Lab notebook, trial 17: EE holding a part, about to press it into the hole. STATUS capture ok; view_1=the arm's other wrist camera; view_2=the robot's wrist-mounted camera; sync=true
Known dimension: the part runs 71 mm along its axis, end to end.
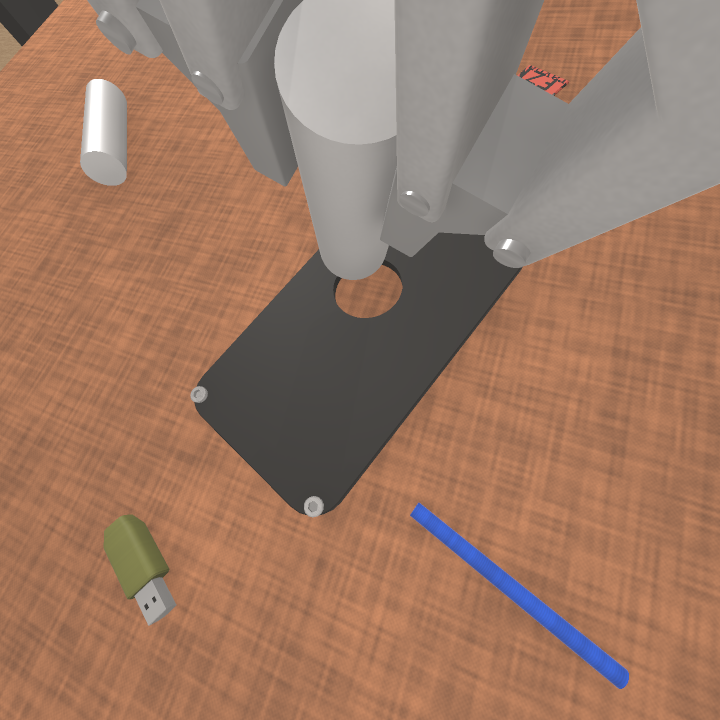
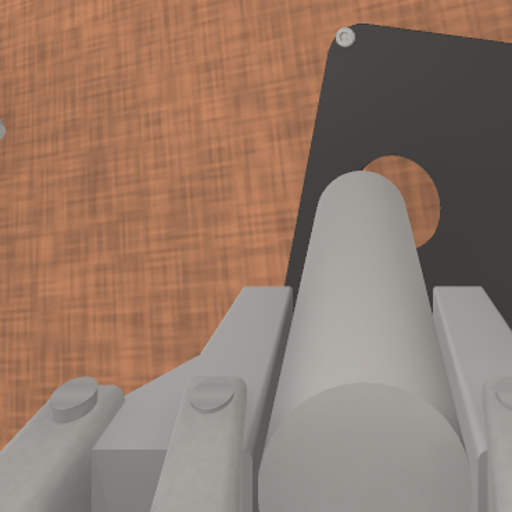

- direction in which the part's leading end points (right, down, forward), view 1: [0.00, 0.02, 1.00]
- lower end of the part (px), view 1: [353, 246]
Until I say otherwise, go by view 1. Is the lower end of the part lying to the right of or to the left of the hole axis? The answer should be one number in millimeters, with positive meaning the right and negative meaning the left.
-1.5
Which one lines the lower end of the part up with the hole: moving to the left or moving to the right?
right
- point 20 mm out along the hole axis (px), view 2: [374, 218]
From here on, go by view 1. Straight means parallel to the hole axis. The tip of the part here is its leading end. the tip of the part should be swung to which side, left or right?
right
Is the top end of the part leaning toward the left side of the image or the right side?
Right side
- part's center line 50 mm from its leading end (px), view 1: [355, 155]
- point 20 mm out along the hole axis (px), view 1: [359, 255]
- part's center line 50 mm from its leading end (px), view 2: [363, 353]
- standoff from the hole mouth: 22.5 mm
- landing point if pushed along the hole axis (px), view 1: [362, 282]
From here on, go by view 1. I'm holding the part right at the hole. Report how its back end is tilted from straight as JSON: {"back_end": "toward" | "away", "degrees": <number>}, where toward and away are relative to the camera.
{"back_end": "toward", "degrees": 20}
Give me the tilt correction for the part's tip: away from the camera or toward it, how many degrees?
Toward the camera, 20°
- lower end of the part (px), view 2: [361, 215]
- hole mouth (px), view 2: [393, 204]
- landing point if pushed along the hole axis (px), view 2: [384, 200]
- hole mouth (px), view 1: [367, 286]
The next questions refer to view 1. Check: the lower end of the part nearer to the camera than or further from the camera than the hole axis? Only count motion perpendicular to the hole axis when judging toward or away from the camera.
further
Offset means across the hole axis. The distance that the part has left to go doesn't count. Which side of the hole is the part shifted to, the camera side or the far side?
The far side, 2.4 mm.
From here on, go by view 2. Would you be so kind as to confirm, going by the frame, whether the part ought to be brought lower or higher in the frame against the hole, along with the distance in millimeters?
Lower, 0.9 mm
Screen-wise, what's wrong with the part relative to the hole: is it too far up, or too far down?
It's too far up on the screen.
